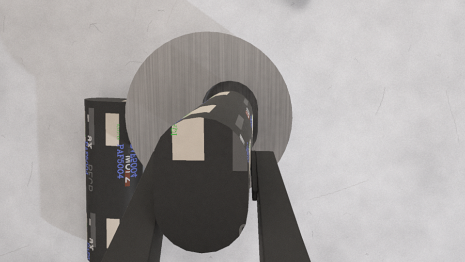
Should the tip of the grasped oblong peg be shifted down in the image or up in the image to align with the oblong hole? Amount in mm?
2 mm up

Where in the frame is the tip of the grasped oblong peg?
(228, 126)

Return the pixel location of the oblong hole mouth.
(229, 120)

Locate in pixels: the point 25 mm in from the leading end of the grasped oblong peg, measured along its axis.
(225, 134)

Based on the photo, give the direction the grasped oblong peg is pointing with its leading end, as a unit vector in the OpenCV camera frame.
[0.06, -0.16, 0.99]

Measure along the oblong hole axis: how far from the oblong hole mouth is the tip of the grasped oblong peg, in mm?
Can't tell exactly from nearly end-on: about 0 to 20 mm. A side view would settle it.

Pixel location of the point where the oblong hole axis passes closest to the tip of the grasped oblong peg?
(229, 121)

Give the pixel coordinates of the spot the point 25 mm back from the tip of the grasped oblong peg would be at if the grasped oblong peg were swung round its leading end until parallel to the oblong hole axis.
(225, 134)

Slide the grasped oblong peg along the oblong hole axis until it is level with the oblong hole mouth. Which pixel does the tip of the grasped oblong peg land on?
(229, 124)
